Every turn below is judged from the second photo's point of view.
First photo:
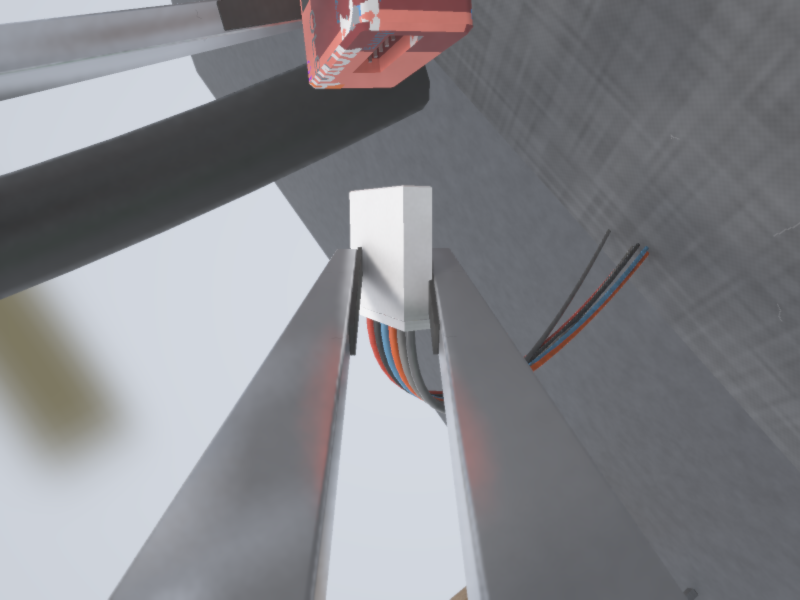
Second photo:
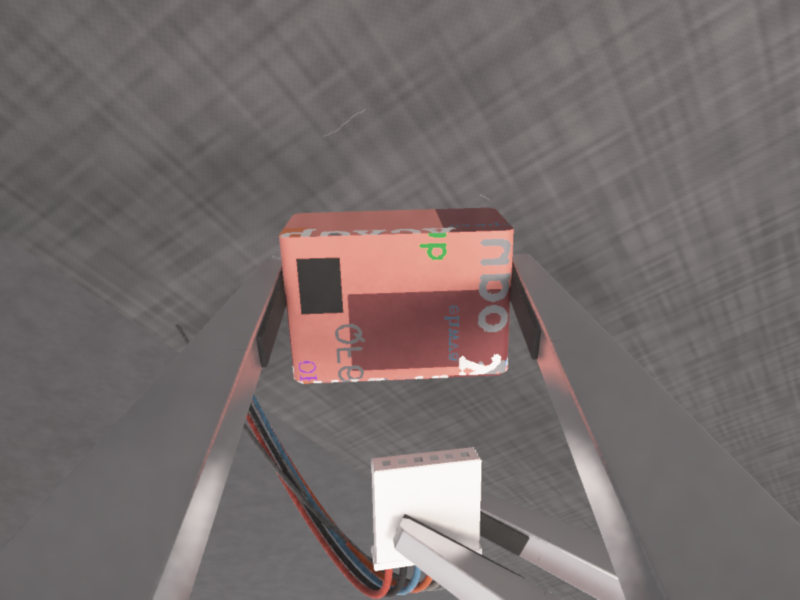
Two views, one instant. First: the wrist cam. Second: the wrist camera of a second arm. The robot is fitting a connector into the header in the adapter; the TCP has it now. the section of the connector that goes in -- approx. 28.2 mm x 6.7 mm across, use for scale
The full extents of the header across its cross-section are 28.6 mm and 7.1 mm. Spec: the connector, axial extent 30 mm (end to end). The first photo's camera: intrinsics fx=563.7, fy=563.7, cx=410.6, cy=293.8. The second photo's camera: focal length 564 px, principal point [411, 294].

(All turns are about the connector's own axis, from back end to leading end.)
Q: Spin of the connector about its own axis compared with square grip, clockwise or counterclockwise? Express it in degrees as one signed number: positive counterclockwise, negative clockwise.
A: 26
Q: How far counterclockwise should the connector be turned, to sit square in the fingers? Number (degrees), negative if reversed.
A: -26
